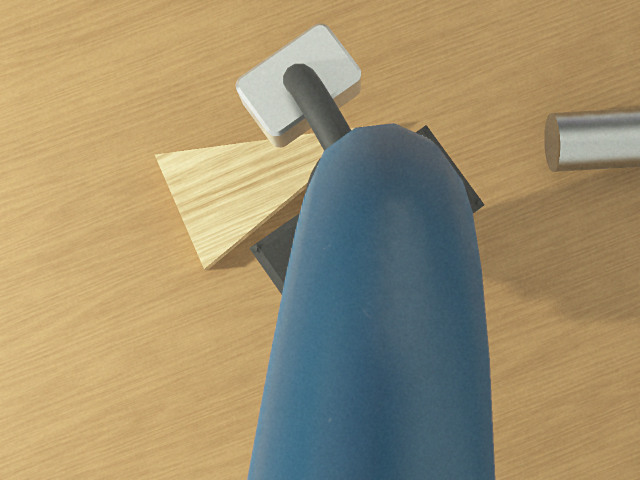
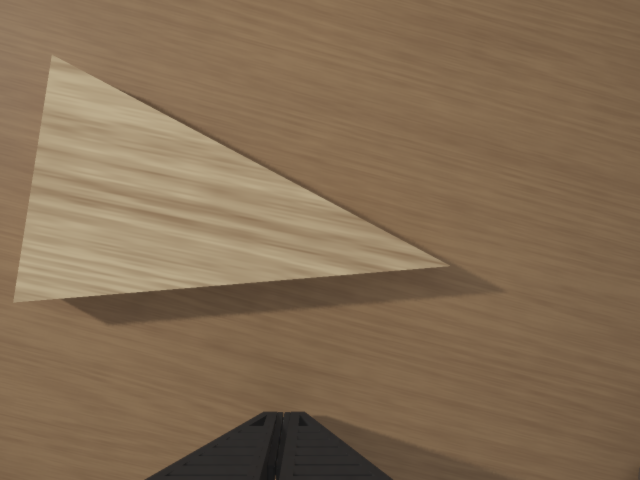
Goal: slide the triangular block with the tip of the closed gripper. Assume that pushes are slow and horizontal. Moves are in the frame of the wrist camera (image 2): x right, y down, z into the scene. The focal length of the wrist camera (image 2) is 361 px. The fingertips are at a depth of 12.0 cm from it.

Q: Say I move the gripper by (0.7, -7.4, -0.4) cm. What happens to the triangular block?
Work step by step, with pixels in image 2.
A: The push goes from (284, 417) to (305, 193).
In image 2, it goes mostly up.
The center of mass is at (183, 210).
The push's line passes right of the center of mass.
Pushing up, right of the center of mass, turns it counterclockwise.
Answer: It slides, and turns counterclockwise by about 25° (seen from above).
